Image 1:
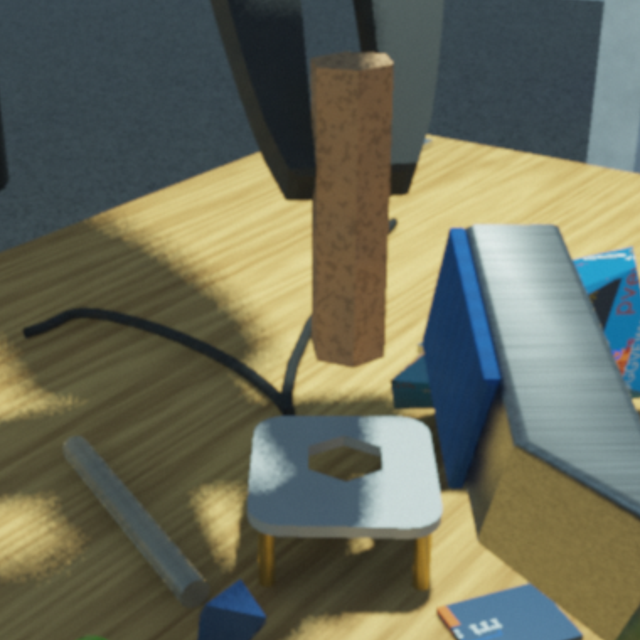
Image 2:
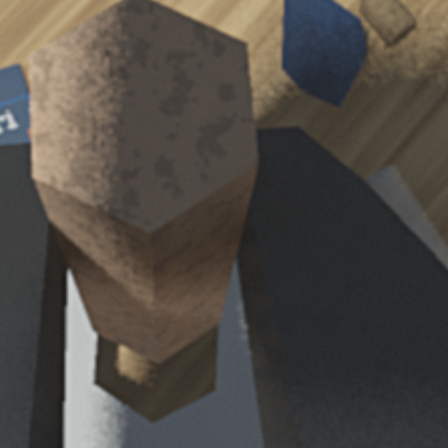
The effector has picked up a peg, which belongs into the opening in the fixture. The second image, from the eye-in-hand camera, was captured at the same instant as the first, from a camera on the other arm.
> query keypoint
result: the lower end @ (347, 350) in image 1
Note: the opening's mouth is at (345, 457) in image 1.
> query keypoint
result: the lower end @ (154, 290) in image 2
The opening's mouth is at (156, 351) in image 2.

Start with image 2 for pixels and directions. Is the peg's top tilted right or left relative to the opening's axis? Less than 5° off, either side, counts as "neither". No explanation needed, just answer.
neither
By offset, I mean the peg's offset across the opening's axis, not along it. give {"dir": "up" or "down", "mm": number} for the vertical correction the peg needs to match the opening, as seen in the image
{"dir": "down", "mm": 3.8}
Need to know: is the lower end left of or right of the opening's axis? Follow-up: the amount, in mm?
Left, 0.1 mm
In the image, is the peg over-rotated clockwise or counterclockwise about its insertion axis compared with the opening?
counterclockwise
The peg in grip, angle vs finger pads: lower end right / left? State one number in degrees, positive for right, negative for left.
0.0
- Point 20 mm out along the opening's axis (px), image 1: (345, 401)
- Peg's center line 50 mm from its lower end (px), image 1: (349, 186)
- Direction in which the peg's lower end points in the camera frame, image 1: [0.04, 0.90, 0.44]
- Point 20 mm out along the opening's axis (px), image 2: (155, 334)
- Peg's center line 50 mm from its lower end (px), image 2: (148, 207)
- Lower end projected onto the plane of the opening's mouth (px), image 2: (156, 331)
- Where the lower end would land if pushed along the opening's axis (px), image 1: (346, 464)
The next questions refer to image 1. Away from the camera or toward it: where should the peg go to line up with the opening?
Away from it
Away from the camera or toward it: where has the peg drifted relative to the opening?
Toward it
